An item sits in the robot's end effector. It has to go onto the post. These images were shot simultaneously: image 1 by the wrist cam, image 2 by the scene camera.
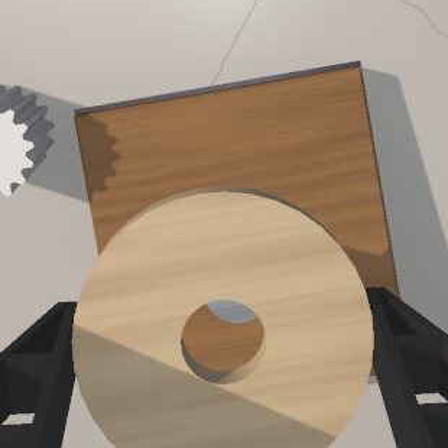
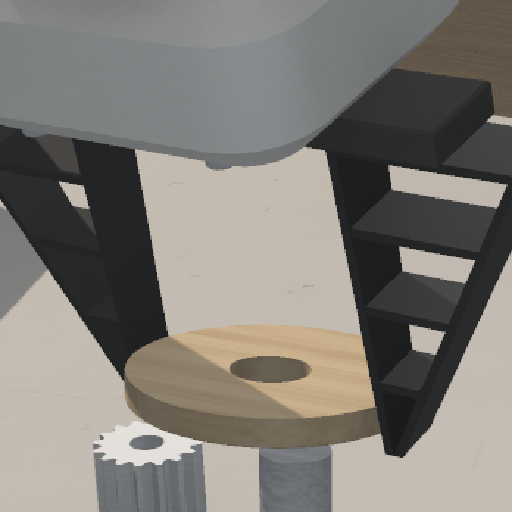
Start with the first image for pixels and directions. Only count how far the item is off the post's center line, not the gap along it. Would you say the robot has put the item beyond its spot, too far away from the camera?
Yes
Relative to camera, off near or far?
Far
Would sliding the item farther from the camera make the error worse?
Yes
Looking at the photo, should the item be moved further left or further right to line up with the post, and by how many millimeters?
Further right, 2.4 mm
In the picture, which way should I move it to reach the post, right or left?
right
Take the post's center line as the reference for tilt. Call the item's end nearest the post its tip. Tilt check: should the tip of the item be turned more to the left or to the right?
right
